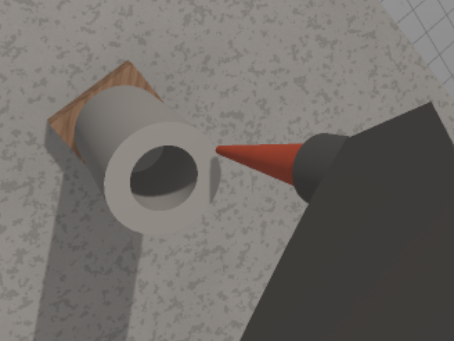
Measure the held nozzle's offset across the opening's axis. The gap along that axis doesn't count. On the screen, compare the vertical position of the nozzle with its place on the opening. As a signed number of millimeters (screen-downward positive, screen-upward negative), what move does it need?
+6.0 mm

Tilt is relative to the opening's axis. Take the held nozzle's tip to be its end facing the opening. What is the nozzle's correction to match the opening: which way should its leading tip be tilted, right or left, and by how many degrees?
Right, 15 degrees

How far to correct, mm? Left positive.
12.5 mm

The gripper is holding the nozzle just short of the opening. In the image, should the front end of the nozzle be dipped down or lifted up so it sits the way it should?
up
